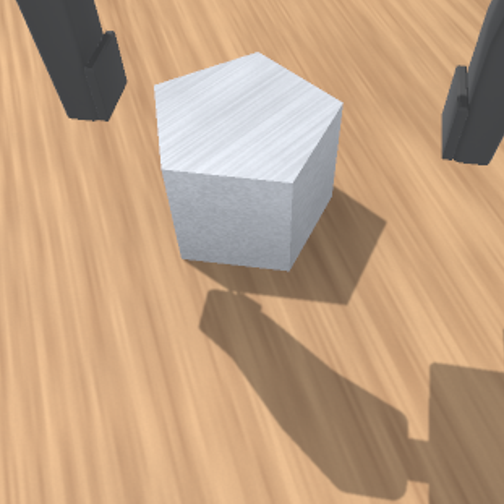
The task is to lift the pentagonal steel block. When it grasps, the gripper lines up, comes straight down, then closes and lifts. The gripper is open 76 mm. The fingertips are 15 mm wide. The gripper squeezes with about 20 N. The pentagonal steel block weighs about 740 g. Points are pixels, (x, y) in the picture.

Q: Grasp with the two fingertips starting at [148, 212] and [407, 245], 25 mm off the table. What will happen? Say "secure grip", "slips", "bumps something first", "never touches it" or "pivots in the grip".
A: slips
